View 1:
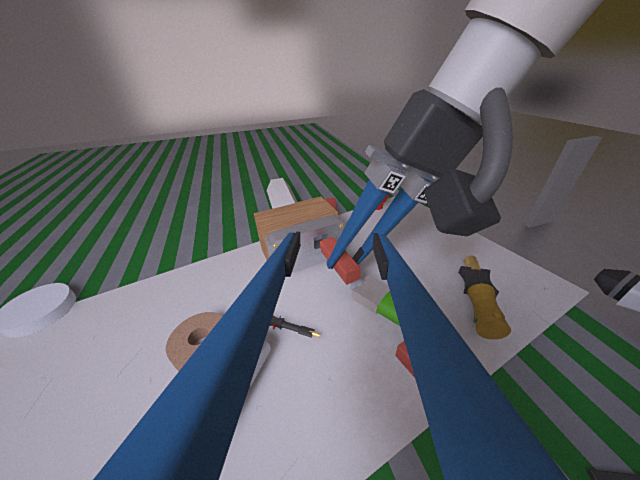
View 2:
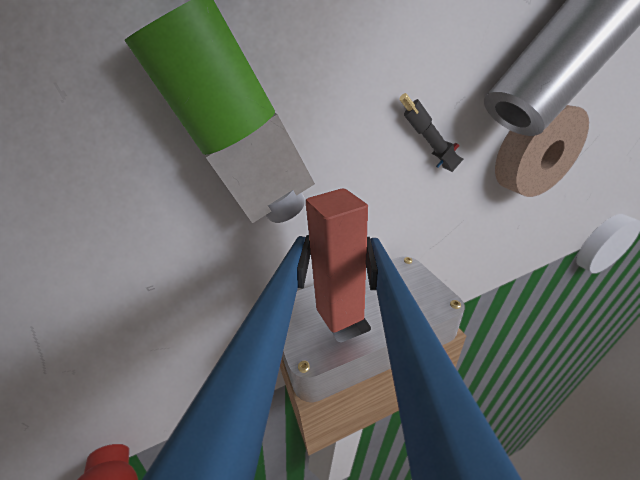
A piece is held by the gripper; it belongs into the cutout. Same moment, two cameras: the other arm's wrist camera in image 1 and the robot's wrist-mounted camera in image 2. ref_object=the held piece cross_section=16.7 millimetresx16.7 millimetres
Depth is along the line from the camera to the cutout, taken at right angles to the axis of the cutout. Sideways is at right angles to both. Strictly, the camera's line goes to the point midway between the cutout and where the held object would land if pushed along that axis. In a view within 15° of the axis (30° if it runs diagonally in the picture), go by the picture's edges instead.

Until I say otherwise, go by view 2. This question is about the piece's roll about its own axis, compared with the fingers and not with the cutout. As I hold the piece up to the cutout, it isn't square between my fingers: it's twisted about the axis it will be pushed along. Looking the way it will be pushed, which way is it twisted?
Counterclockwise
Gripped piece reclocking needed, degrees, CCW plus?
-30.0°
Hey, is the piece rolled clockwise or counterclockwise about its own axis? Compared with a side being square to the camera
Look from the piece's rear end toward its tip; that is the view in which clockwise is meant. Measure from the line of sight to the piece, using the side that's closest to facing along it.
Counterclockwise
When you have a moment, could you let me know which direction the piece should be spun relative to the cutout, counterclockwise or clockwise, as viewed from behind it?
Clockwise
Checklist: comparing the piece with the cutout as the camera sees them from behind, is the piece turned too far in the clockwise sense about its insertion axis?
No
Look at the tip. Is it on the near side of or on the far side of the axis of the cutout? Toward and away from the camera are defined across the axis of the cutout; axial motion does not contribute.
Near side
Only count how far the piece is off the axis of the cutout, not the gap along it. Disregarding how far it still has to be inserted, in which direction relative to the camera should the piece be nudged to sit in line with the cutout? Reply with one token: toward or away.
away
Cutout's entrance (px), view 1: x=320, y=241
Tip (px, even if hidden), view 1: x=327, y=244
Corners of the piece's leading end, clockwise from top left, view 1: x=319, y=241, x=332, y=236, x=333, y=247, x=321, y=252
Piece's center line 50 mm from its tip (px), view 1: x=350, y=272
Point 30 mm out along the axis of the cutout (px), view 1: x=333, y=256
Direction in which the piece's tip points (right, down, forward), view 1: [-0.43, -0.52, 0.74]
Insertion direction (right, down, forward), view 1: [-0.43, -0.52, 0.74]
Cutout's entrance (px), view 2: x=347, y=322
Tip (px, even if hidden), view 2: x=339, y=313
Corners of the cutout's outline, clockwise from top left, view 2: x=322, y=315, x=355, y=303, x=373, y=329, x=338, y=343
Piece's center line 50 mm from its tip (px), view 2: x=336, y=216
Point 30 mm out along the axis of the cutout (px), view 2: x=346, y=273
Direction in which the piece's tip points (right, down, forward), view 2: [0.06, 0.82, 0.57]
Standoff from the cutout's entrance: 8.2 mm
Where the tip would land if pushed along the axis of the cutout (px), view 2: x=340, y=325
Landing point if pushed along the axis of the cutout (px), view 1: x=323, y=240
